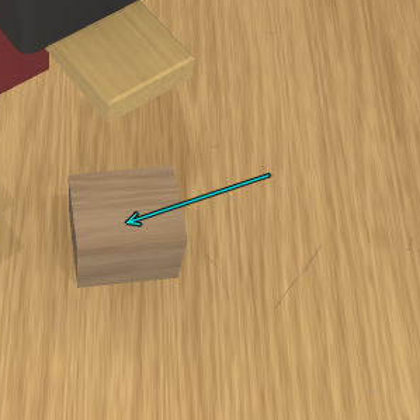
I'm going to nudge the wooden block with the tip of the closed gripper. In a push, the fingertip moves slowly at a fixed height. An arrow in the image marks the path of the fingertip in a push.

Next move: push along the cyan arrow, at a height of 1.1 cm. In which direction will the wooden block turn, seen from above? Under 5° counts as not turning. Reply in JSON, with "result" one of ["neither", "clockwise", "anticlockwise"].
{"result": "anticlockwise"}
